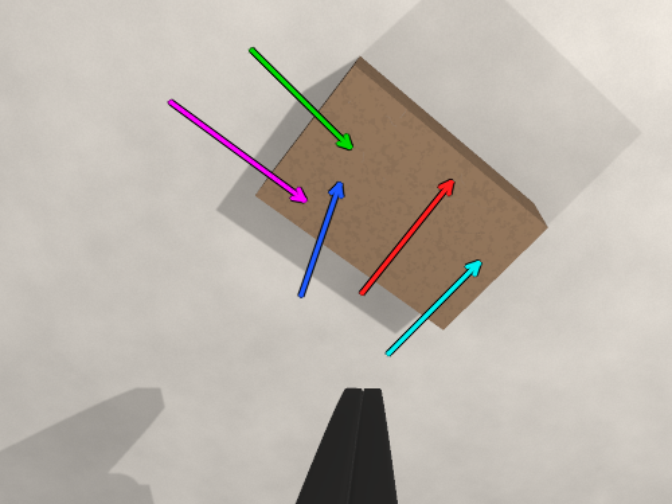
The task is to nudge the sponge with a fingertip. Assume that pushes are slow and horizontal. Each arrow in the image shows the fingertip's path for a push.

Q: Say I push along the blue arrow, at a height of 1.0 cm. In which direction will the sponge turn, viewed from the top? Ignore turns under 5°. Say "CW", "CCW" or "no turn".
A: CW
